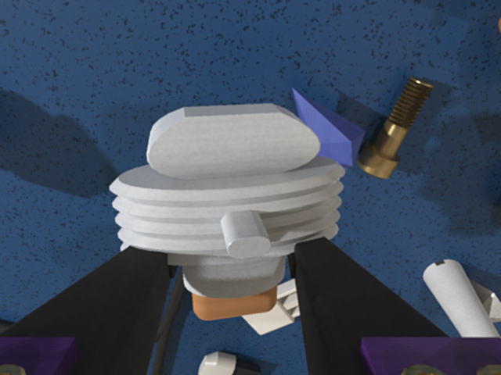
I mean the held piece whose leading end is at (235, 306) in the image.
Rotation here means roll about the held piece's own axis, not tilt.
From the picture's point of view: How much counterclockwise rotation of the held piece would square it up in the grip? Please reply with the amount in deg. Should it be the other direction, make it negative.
-11
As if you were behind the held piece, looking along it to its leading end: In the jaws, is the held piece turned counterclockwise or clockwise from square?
Counterclockwise
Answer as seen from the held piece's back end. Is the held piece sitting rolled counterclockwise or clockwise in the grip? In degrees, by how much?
Counterclockwise, 11 degrees
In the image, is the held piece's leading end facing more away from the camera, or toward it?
Away
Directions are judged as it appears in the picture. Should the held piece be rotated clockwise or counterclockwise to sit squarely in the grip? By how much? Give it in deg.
Clockwise, 11 degrees
